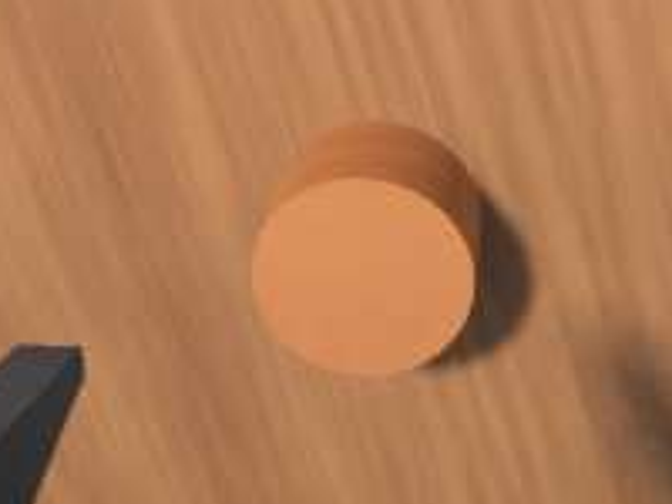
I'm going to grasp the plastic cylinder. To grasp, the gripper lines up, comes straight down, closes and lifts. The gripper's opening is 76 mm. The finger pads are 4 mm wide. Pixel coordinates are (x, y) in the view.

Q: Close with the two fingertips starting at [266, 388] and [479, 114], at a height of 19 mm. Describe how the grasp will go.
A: It's held firmly, and lifts cleanly.
